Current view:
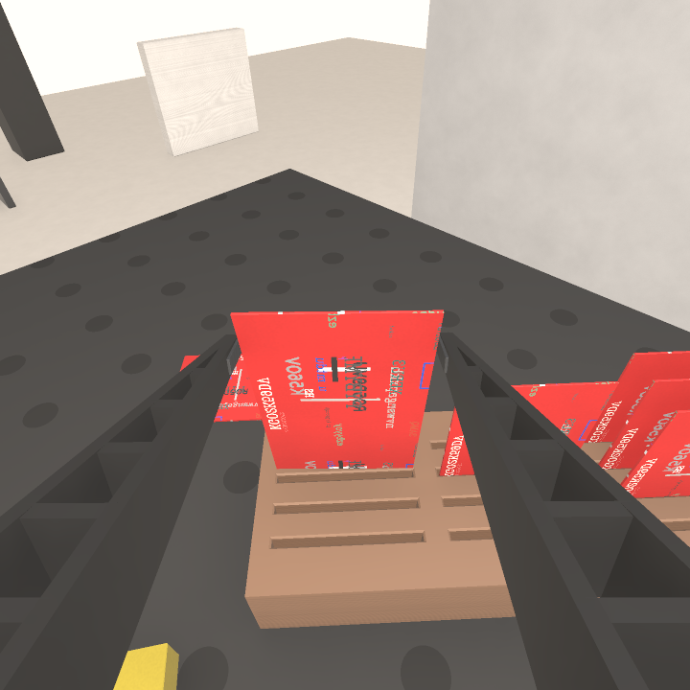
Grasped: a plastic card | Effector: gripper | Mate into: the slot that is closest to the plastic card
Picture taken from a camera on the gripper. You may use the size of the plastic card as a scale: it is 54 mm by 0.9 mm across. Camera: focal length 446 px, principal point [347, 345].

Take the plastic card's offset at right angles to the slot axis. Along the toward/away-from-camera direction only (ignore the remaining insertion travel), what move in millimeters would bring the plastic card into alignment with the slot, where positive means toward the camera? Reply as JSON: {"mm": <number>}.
{"mm": -1.6}
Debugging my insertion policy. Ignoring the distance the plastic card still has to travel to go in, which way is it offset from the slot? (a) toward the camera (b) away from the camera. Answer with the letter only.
a
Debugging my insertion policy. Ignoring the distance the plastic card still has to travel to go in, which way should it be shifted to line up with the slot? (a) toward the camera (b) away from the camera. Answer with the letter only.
b
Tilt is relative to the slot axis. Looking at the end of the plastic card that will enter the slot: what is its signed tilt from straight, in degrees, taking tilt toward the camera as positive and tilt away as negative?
-6°
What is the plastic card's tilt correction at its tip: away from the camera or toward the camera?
The tip needs 6° toward the camera.
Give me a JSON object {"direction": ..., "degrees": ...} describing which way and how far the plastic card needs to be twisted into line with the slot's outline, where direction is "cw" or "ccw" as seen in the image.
{"direction": "ccw", "degrees": 2}
